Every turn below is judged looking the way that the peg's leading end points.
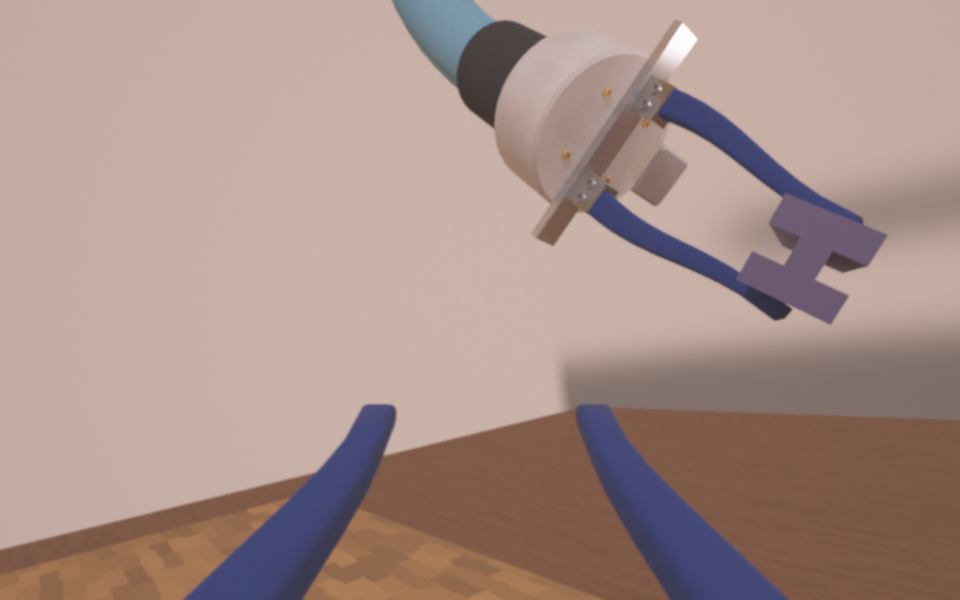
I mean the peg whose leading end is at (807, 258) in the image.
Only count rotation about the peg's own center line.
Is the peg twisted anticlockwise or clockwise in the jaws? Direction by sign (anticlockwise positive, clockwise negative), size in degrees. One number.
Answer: -9
